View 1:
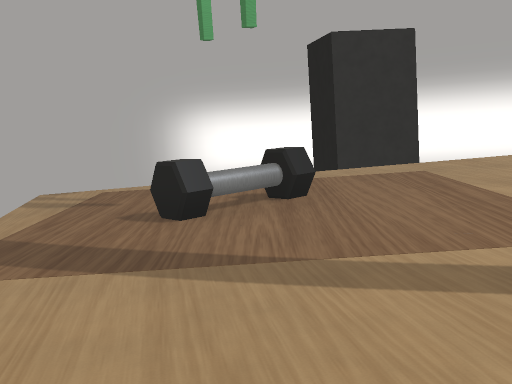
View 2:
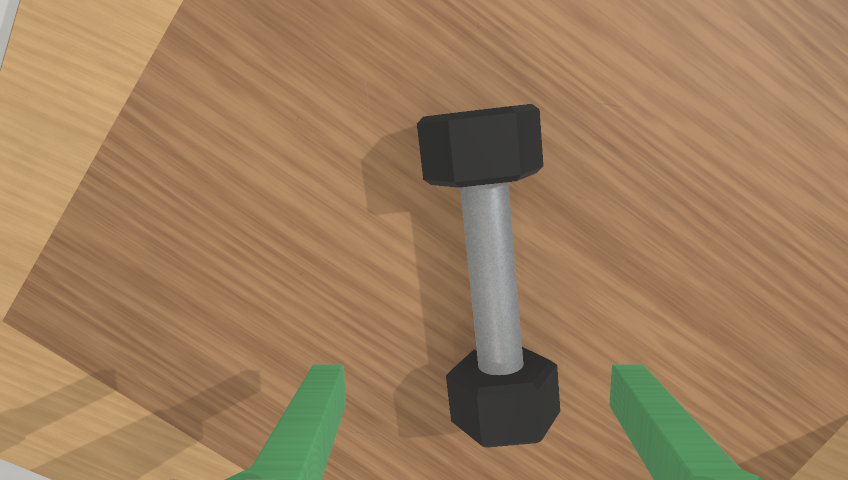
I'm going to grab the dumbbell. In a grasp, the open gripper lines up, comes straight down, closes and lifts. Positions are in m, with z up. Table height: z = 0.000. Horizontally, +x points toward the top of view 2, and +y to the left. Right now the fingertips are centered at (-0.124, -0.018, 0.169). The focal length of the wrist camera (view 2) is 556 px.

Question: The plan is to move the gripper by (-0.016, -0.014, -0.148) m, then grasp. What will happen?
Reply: It's held firmly, and lifts cleanly.

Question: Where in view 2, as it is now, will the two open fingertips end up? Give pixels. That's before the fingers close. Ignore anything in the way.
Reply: (418, 281) and (549, 280)
